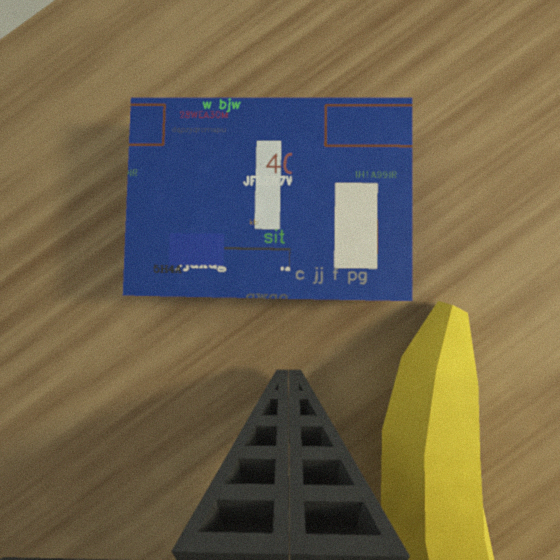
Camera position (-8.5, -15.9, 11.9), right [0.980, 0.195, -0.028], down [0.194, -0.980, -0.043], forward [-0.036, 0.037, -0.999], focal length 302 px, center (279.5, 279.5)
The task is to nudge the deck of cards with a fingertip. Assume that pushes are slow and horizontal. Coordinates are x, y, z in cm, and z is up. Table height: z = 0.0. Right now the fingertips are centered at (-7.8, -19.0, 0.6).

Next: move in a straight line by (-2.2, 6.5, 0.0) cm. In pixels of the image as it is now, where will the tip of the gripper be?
(266, 200)

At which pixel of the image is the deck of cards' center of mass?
(269, 204)

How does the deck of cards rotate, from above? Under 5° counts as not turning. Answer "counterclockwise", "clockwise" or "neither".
neither

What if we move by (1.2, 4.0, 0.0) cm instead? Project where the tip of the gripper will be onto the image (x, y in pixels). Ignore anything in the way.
(340, 281)
